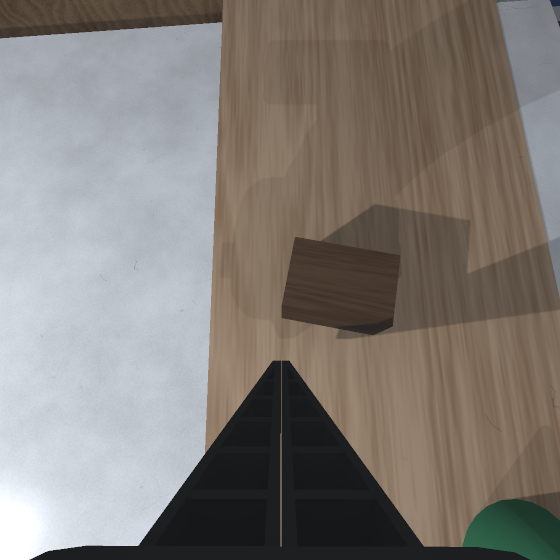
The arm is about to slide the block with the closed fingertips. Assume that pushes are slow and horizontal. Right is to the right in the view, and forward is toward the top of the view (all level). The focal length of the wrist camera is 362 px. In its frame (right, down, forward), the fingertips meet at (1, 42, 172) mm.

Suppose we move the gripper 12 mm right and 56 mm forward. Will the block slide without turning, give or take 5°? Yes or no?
No

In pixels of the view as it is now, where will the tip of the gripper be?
(303, 255)

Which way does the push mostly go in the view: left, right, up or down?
up

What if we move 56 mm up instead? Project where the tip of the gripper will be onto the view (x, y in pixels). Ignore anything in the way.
(281, 362)

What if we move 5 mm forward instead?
(281, 356)
